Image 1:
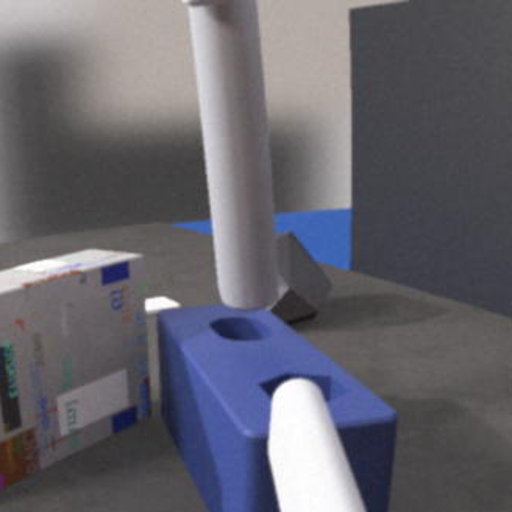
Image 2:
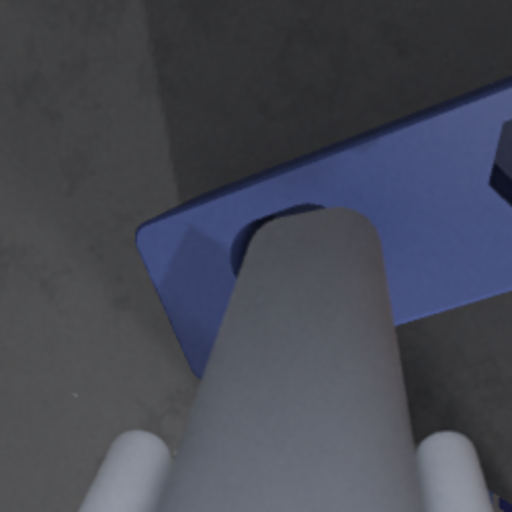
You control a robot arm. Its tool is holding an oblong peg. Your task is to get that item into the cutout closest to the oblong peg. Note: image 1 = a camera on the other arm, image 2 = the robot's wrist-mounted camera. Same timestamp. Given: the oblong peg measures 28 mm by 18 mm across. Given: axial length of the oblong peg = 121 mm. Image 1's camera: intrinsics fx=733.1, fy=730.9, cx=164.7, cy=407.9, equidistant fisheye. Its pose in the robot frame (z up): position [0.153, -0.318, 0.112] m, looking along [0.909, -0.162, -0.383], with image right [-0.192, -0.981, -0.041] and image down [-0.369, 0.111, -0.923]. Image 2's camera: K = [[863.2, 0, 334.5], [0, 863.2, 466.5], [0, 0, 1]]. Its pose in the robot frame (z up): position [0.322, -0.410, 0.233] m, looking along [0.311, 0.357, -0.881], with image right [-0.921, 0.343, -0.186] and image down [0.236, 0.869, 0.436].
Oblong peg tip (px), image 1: (248,293)
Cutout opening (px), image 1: (240,328)
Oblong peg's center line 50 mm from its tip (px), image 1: (235,140)
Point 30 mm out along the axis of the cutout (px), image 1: (239,240)
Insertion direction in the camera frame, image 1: [0.04, 0.92, 0.38]
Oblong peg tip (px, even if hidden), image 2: (314,254)
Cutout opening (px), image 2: (289,253)
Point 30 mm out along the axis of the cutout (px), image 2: (253,286)
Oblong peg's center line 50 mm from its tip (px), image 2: (306,341)
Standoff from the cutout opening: 14 mm
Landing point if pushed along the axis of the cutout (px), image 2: (327,240)
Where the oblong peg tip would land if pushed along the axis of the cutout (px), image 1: (248,336)
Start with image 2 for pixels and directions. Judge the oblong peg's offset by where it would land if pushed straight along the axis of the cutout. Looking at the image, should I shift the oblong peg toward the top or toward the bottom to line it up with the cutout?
Shift it toward the bottom of the image.
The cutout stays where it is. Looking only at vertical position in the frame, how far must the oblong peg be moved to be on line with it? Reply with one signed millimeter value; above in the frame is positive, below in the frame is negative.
-3 mm
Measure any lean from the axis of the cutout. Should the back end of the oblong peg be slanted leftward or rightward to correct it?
It should be slanted leftward.
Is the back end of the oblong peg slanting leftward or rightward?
It slants rightward.
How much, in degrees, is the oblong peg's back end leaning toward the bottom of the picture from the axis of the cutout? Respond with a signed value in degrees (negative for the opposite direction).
3
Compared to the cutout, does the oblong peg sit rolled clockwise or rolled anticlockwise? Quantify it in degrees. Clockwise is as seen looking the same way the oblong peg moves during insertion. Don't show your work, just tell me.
Clockwise, 9°
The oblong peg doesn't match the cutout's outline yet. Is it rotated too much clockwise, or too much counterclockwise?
It's rotated too much clockwise.
